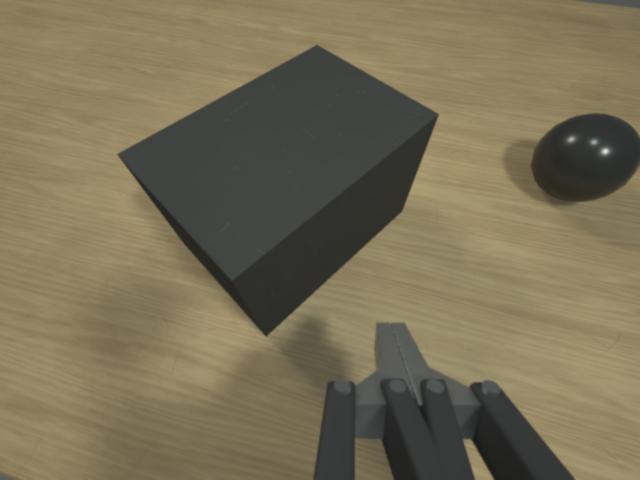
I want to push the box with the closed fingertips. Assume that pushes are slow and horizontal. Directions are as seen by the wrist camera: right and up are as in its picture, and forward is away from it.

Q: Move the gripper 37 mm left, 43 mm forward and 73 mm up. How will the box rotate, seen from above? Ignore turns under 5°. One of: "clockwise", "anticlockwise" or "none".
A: none

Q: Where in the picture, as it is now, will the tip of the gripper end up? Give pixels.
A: [298, 168]
